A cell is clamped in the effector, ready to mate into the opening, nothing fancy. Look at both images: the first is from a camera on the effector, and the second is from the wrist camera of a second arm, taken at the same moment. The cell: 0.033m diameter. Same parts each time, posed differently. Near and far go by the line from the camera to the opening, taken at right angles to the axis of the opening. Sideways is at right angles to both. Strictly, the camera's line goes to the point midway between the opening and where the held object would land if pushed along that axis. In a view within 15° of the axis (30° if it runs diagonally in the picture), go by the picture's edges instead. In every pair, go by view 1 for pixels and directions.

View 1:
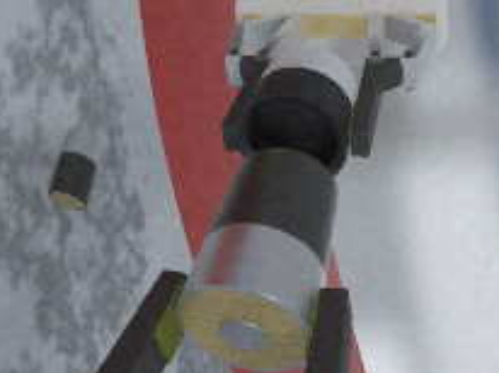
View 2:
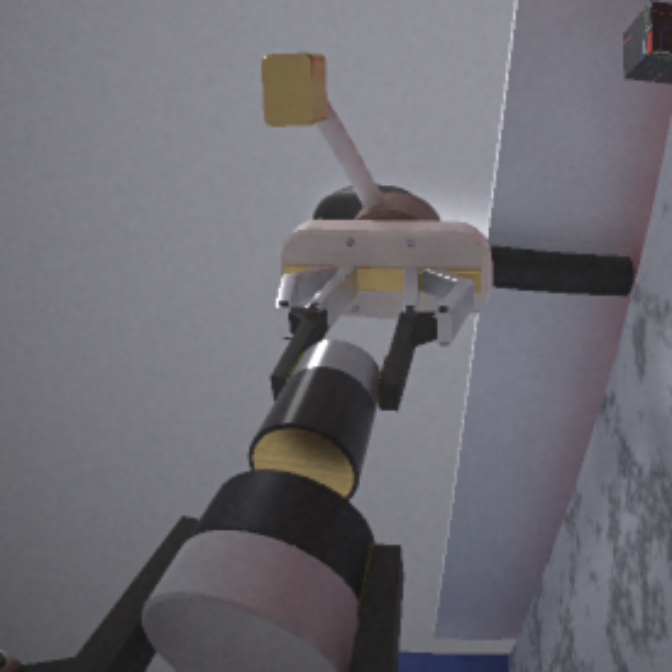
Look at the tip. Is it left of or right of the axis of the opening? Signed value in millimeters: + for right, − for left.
4.1
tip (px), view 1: (286, 189)

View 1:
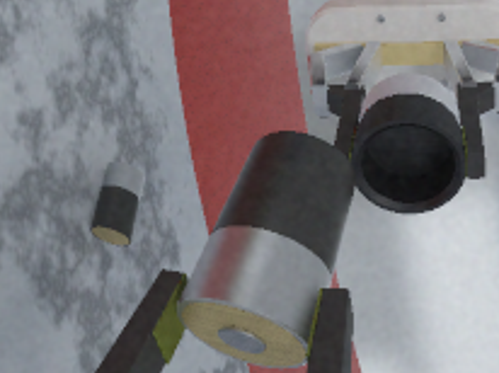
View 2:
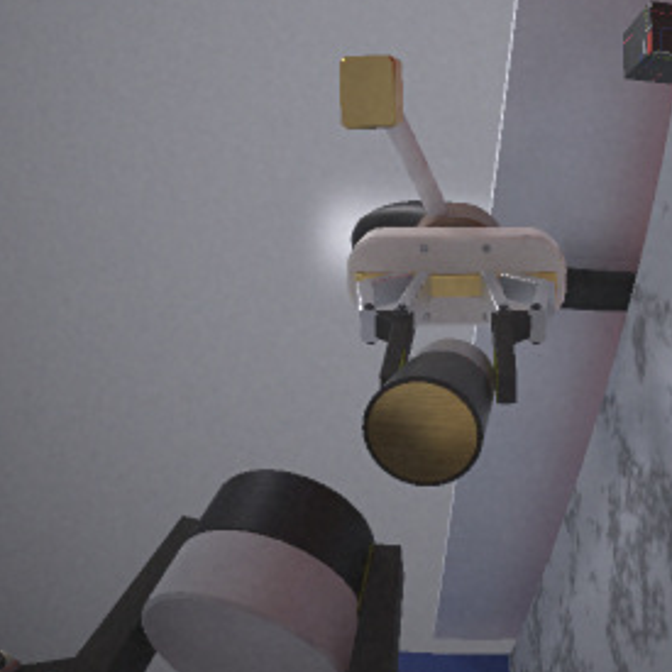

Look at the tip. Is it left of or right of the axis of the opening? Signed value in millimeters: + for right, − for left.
-33.4

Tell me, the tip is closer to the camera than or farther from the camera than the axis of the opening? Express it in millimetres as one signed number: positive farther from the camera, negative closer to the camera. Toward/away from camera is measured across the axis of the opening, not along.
-8.9
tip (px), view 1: (302, 170)

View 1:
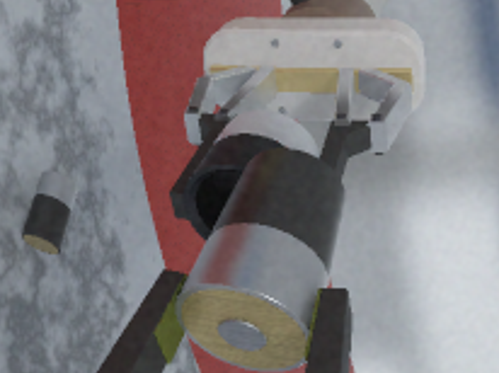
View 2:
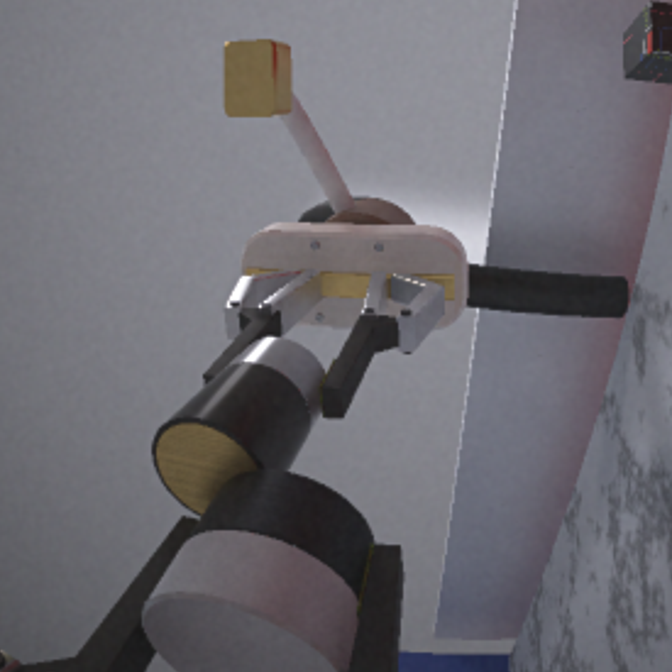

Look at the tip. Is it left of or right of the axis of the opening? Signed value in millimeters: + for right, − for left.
12.4

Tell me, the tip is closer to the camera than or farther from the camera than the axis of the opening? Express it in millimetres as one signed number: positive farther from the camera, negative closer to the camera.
-21.2
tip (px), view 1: (293, 190)

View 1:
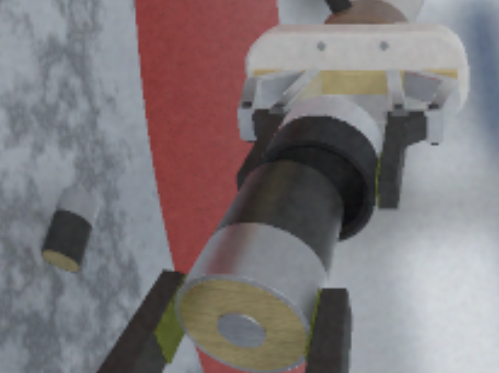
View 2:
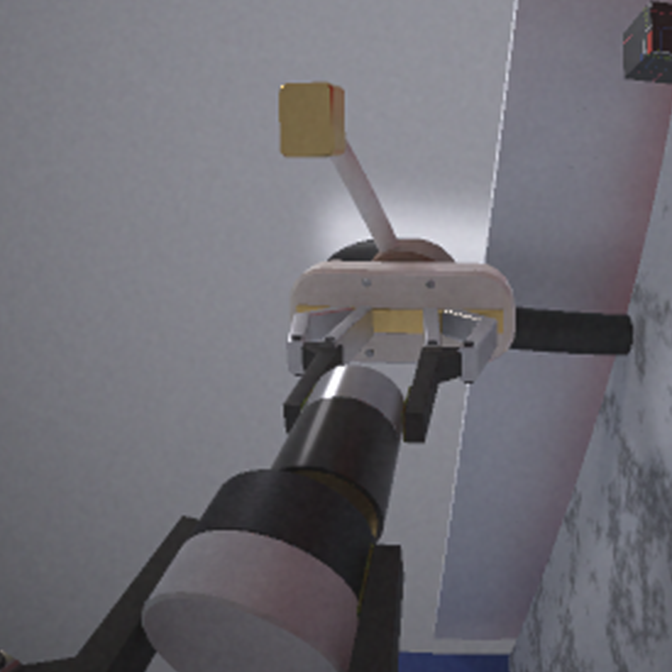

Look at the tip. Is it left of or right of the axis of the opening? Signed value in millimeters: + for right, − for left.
-5.0
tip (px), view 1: (292, 204)

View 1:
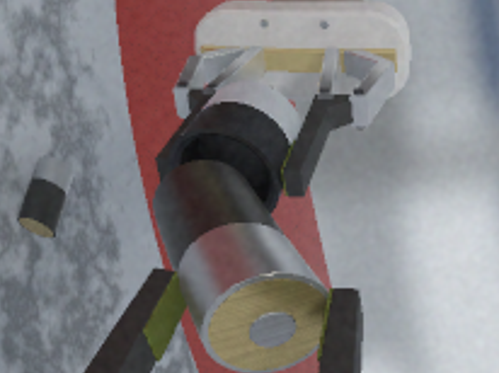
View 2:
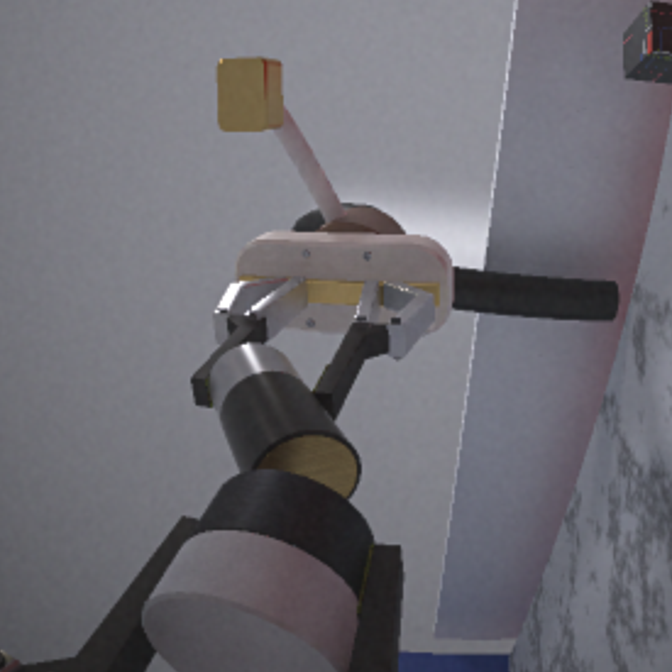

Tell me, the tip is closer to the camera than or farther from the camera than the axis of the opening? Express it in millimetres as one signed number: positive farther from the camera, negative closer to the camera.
-2.6
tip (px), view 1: (203, 204)
